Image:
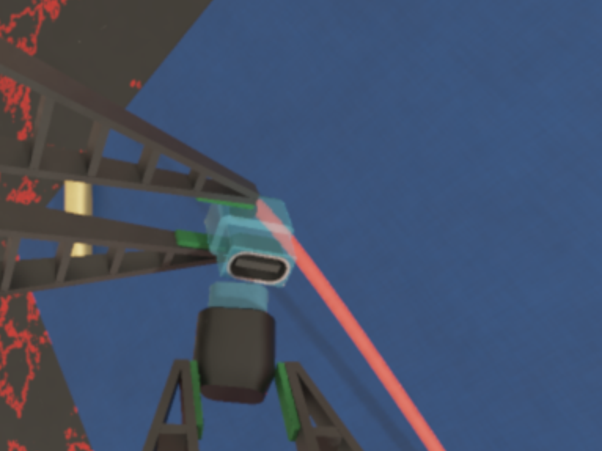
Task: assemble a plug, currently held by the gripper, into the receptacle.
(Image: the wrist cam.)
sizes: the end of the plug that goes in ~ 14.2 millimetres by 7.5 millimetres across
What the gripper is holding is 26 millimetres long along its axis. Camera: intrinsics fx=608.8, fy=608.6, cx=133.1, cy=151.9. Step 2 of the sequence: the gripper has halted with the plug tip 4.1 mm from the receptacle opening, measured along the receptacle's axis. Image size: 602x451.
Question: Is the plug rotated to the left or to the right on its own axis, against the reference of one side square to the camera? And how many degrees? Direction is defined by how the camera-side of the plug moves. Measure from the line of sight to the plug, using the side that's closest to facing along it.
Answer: left, 7 degrees
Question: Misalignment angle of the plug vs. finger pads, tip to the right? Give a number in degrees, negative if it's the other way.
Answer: 9
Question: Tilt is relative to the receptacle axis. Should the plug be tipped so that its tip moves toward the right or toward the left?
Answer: Its tip should move toward the left.
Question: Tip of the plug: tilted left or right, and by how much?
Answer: Right by 14°
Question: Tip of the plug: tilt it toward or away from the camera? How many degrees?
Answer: Away, 14°
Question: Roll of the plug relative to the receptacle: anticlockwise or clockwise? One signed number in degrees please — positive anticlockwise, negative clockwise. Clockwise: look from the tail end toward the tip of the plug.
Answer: 24
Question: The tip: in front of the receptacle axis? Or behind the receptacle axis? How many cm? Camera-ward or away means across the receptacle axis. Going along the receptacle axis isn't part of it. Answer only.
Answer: behind, 0.20 cm
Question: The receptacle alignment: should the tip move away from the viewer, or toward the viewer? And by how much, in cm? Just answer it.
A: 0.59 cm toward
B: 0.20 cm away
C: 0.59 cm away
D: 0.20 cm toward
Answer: D
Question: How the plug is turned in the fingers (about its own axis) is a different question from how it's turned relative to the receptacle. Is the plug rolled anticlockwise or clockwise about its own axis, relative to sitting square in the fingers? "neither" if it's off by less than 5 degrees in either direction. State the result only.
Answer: anticlockwise
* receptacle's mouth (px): (258, 268)
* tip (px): (238, 289)
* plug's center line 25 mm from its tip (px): (231, 389)
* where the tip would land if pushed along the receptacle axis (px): (236, 278)
